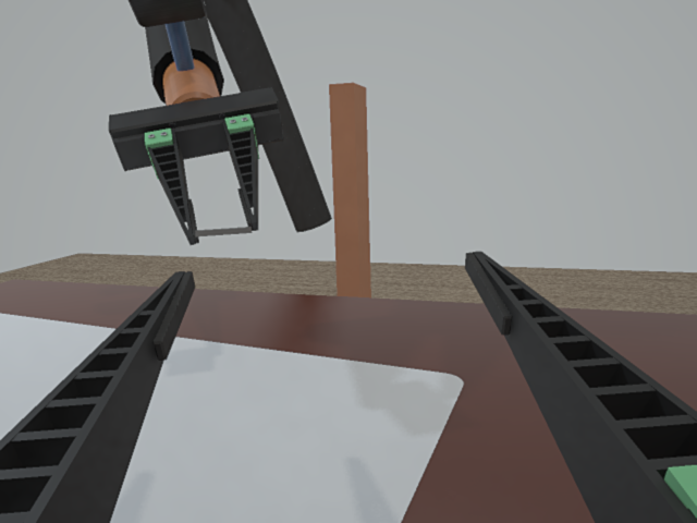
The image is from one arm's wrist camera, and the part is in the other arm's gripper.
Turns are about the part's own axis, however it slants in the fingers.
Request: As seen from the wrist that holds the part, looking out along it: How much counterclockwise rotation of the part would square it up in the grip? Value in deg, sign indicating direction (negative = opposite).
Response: -9

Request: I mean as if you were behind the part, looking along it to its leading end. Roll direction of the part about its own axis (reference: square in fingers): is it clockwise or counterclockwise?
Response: counterclockwise

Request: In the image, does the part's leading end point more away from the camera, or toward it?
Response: toward
